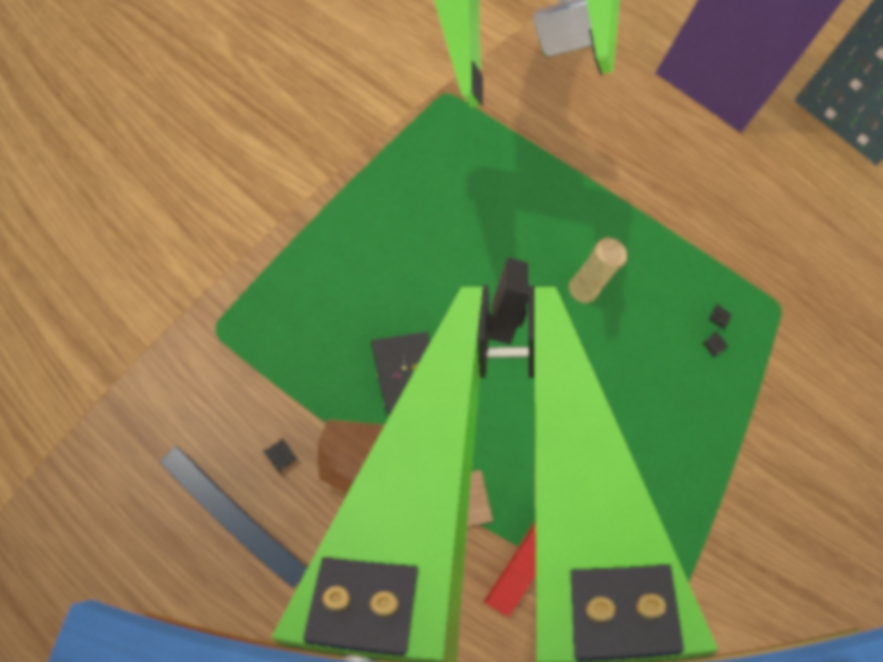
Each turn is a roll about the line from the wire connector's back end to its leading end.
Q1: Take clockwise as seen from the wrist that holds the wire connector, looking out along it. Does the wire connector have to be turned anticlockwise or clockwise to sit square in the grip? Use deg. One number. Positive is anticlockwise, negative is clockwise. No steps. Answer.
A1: 17.8
